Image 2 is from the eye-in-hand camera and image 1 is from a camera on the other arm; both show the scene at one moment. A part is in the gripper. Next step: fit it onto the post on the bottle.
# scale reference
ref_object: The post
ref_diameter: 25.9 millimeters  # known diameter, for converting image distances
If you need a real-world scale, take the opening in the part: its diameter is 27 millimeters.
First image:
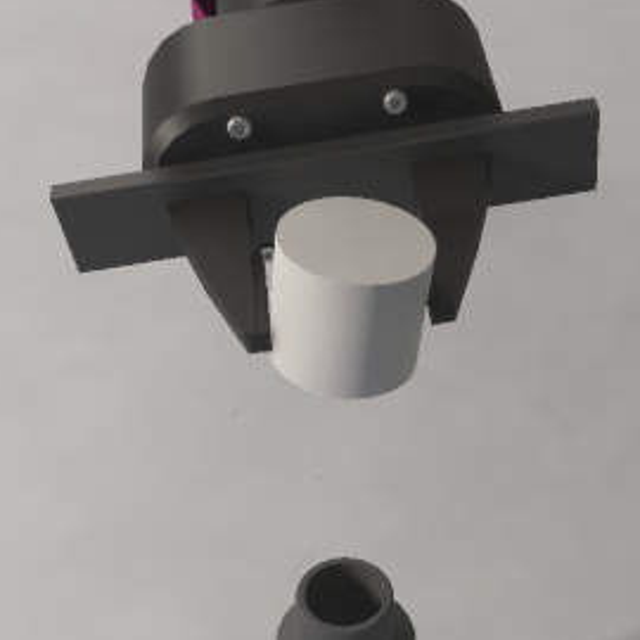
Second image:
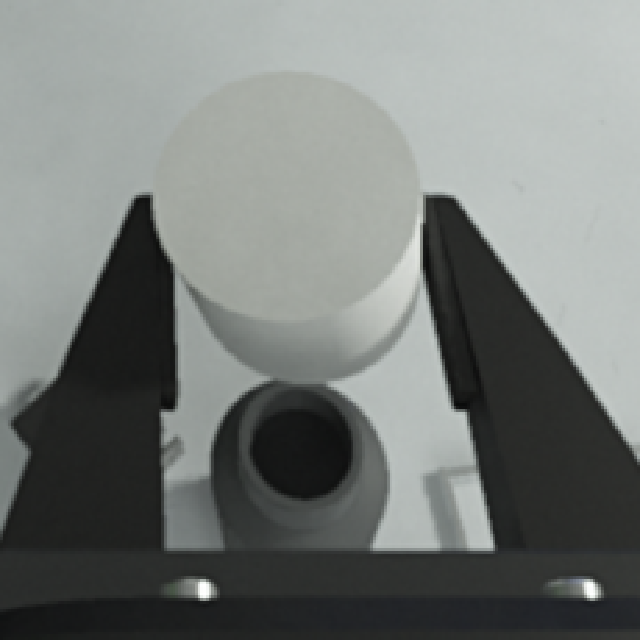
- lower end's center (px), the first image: (343, 352)
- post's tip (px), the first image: (344, 594)
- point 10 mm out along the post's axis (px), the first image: (343, 570)
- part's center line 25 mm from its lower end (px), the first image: (355, 250)
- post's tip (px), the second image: (300, 442)
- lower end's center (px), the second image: (303, 267)
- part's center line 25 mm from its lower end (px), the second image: (284, 195)
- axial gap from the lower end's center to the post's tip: 84.1 mm
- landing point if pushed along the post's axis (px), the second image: (293, 435)
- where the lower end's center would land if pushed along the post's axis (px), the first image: (349, 597)
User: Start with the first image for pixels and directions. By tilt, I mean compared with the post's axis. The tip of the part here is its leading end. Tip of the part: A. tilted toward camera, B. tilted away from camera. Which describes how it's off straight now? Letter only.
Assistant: A
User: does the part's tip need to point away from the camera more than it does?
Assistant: yes
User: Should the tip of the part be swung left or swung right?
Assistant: It should be swung right.
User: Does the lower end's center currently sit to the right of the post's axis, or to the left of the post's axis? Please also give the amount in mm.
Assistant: right, 1.2 mm
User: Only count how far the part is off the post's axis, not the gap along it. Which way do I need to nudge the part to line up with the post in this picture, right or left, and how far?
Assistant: Left, 1.2 mm
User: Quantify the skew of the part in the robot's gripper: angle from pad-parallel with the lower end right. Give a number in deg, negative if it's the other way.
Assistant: -13
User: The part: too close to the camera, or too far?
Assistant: Too close
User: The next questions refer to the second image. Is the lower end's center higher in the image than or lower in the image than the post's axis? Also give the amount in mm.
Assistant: higher, 1.4 mm
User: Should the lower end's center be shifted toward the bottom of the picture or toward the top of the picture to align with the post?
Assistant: down
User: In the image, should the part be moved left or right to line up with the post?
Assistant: Right
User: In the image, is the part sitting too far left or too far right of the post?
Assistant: Left
